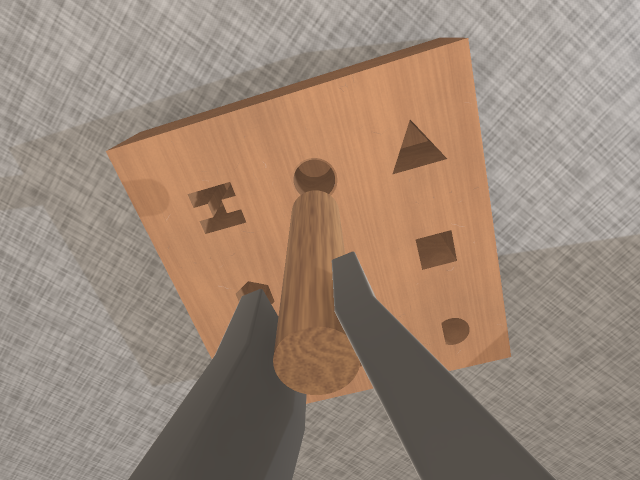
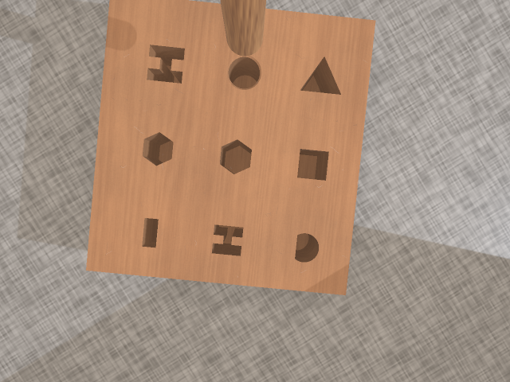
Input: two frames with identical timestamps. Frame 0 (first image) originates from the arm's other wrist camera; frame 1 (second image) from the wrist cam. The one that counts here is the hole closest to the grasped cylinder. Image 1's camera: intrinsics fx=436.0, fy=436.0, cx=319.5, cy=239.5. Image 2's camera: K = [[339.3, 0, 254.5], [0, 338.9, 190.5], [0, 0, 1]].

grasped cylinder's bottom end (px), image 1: (315, 212)
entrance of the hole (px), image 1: (314, 180)
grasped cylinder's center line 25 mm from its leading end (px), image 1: (315, 244)
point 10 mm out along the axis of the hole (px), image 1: (314, 188)
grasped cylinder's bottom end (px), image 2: (244, 37)
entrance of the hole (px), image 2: (244, 72)
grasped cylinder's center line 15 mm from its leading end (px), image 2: (244, 22)
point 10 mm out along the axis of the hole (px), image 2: (243, 66)
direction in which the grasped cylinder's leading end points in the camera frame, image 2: [-0.01, -0.03, 1.00]
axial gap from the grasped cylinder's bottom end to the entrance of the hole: 43.0 mm
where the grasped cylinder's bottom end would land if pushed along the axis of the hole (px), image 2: (246, 69)
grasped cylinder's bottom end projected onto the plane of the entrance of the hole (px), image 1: (315, 176)
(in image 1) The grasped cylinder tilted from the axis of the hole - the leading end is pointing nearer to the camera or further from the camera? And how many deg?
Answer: 0 deg
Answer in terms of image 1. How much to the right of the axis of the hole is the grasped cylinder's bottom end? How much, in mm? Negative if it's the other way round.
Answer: 0.4
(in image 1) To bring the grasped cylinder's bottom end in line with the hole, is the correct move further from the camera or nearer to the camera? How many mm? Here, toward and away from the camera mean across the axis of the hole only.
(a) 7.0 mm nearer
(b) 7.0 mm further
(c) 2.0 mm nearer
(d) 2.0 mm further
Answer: d
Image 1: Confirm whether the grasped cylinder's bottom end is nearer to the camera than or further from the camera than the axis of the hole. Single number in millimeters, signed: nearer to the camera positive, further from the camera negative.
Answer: 2.0
